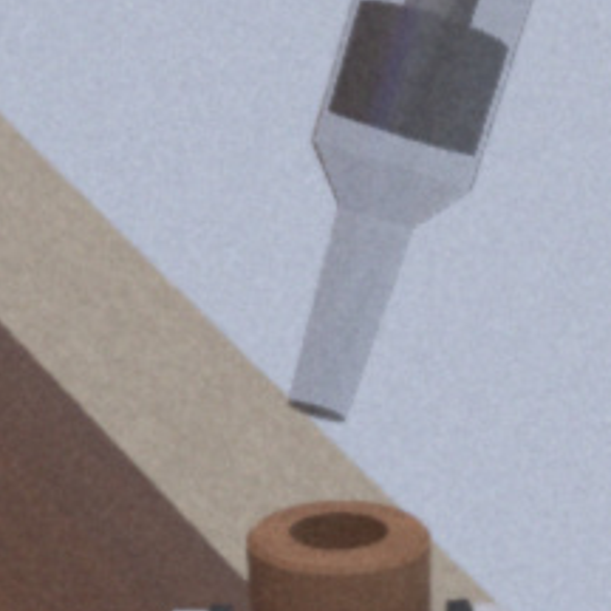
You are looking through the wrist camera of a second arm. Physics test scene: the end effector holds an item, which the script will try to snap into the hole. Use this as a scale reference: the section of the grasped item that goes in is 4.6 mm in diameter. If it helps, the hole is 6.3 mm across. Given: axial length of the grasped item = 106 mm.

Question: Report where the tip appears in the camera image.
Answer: (316, 411)

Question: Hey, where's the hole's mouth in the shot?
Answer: (338, 530)

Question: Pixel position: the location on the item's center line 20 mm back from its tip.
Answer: (419, 74)

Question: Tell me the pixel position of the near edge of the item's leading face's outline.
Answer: (317, 418)

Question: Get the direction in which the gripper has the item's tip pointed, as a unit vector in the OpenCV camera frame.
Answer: [-0.29, 0.94, 0.20]

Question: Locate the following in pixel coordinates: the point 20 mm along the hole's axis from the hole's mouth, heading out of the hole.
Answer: (332, 206)

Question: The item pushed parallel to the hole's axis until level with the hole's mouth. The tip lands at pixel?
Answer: (319, 540)

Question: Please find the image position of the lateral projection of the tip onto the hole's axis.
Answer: (336, 403)

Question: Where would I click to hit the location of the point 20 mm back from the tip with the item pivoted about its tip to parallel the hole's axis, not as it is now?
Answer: (308, 57)

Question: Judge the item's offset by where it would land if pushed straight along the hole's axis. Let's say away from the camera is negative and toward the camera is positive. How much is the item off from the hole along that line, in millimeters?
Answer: +1.6 mm

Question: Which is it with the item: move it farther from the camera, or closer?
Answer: Move it farther from the camera, 1.6 mm.

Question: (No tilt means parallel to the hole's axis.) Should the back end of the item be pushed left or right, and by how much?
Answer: Left, 17.8°

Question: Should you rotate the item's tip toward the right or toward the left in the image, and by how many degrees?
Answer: Toward the right, 17.8°

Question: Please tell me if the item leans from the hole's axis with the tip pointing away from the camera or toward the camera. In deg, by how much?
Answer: toward, 3.1°

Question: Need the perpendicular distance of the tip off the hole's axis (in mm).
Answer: 2.0 mm
